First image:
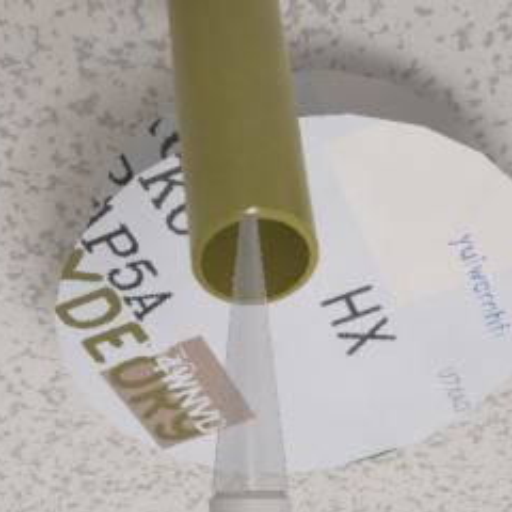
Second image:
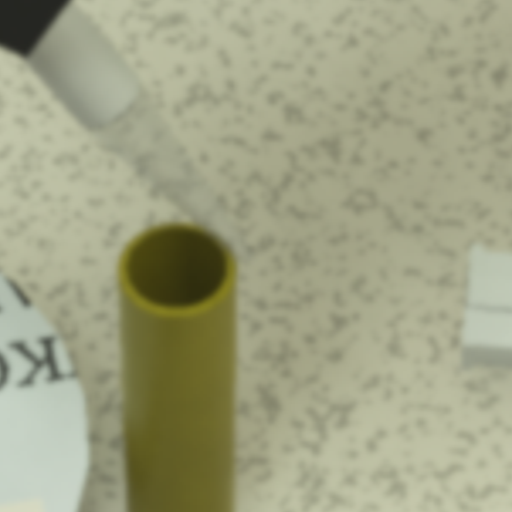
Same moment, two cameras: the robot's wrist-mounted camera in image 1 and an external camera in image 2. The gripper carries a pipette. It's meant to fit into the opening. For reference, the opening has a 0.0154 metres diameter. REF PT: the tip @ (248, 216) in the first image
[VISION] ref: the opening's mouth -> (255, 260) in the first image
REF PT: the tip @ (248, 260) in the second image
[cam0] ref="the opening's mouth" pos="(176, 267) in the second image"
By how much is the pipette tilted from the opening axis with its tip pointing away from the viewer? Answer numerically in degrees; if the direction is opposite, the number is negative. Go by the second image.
-13
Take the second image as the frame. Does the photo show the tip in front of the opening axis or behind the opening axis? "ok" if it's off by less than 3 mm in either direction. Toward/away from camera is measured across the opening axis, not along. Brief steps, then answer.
The second image: tip at (248, 260), opening at (176, 267)
The first image: tip at (248, 216), opening at (255, 260)
Let g be the gap along the axis, d the offset away from the second image's camera, and s the offset to the right in the second image
s ≈ 10.8 mm
In the second image it looks 0.9 mm out along the axis: 0.61 g + 0.8 d - 0.01 s = 0.9
In the first image it looks -0.2 mm across the axis (right is positive): -0.99 d - 0.1 s = -0.2
Solving: g = 2.8 mm, d = -0.9 mm
Final answer: ok
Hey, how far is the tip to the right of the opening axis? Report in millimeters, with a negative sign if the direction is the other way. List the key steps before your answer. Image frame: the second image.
Tip at (248, 260), opening at (176, 267)
Gap along the axis ≈ 3.0 mm
Pushed straight in, it lands at (248, 272)
Its miss has a component of 71.7 px to the right
Scale that way ≈ 6.65 px/mm
Offset = 71.7 / 6.65 = 10.8 mm
Final answer: +10.8
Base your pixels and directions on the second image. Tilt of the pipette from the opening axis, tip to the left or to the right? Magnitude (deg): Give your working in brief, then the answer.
Tip at (248, 260)
30 mm back along its center line: (134, 129)
If it were straight, that would be at (250, 133)
The difference has a component of 115.4 px to the left
At about 6.93 px/mm, that's 115.4 / 6.93 = 16.7 mm
Its tail end leans asin(16.7 / 30) = 34° that way, so its tip points to the right
Final answer: right, 34 degrees
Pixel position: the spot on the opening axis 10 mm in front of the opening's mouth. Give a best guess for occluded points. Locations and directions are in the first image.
(262, 314)
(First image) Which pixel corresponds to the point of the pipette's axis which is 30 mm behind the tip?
(250, 448)
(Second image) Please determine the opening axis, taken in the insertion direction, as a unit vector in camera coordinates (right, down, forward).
[0.04, 0.53, 0.85]
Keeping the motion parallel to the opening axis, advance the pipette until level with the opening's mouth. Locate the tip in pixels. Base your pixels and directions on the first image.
(246, 200)
